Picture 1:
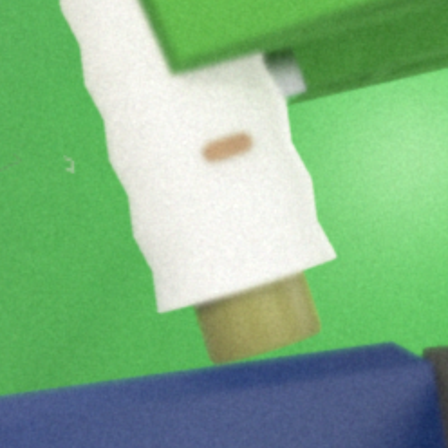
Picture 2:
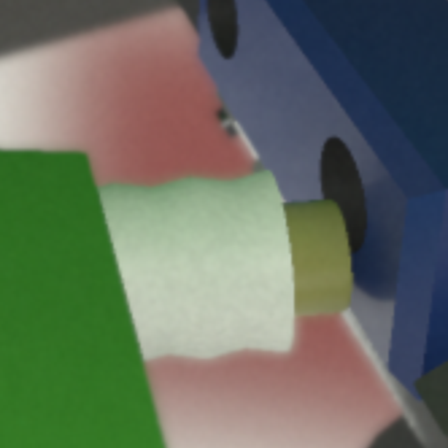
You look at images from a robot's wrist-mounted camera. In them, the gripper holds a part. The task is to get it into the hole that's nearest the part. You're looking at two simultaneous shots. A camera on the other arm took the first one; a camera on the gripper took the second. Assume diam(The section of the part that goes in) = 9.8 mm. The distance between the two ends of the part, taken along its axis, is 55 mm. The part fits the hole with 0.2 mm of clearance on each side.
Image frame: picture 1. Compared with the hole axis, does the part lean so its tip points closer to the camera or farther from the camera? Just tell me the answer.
Farther
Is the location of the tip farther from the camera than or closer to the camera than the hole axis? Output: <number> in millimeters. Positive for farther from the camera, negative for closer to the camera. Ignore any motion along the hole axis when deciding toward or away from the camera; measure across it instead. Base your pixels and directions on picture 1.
-3.8
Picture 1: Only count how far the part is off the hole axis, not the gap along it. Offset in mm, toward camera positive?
3.8 mm
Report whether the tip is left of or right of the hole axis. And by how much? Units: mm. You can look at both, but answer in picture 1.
3.6 mm right
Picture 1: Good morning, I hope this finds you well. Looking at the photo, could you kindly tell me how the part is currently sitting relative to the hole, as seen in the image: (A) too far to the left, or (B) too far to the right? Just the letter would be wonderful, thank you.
B
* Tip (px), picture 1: (266, 347)
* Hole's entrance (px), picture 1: (227, 364)
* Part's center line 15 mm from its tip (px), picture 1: (212, 179)
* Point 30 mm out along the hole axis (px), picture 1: (177, 39)
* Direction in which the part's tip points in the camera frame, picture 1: [0.30, 0.95, -0.05]
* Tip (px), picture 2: (339, 255)
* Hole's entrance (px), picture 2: (342, 194)
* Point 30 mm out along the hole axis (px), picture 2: (10, 245)
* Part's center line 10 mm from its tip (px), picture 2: (226, 264)
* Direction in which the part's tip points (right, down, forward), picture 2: [1.00, -0.07, 0.03]
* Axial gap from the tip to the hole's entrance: 1.0 mm
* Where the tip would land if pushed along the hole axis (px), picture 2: (349, 253)
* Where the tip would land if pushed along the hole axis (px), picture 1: (268, 358)
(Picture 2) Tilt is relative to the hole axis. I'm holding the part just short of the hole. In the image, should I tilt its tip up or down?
Up
